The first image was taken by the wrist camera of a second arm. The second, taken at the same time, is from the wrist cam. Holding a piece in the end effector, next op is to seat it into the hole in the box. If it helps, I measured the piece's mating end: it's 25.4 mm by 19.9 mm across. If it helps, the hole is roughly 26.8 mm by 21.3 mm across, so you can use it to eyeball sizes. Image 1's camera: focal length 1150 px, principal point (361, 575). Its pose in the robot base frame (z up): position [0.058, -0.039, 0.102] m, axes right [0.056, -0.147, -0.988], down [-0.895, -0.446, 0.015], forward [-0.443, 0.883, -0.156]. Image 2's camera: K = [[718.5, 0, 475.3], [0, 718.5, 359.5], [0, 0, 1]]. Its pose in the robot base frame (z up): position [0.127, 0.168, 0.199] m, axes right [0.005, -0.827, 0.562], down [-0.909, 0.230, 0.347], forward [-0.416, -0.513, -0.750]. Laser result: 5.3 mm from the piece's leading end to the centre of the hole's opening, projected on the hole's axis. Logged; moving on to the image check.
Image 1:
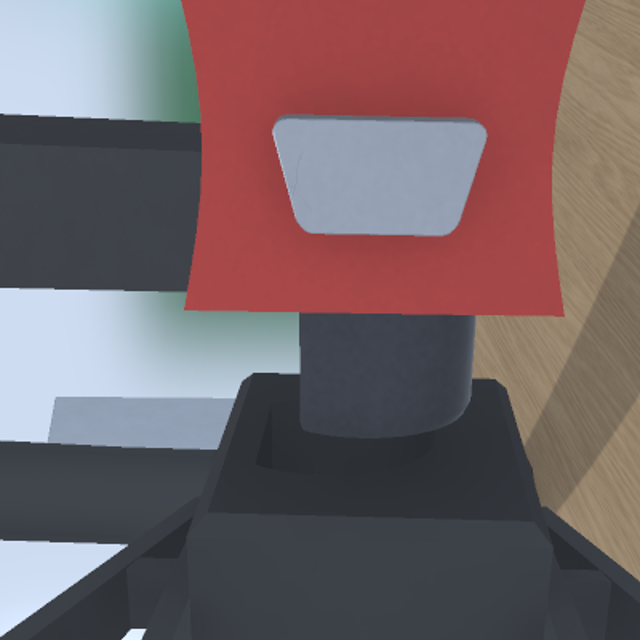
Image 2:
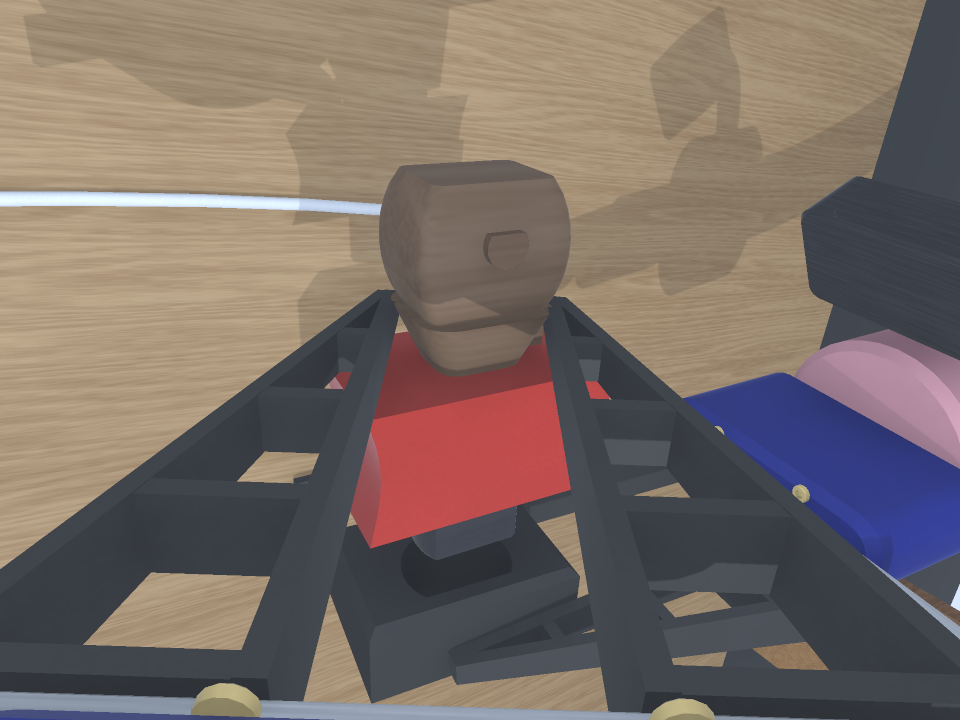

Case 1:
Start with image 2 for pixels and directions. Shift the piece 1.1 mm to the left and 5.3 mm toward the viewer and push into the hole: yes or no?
No. Roll the piece 2.3° clockwise, as seen from its rear end. Then make that move, and push it straight in.
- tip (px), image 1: (363, 402)
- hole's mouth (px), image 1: (327, 433)
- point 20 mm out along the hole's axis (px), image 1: (329, 270)
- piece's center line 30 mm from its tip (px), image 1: (369, 133)
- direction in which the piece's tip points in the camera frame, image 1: [-0.02, 0.89, 0.46]
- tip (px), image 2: (462, 530)
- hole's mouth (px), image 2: (456, 562)
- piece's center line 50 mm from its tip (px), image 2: (469, 343)
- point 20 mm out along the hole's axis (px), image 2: (458, 494)
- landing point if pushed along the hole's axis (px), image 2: (461, 548)
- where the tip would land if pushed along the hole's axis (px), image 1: (362, 444)
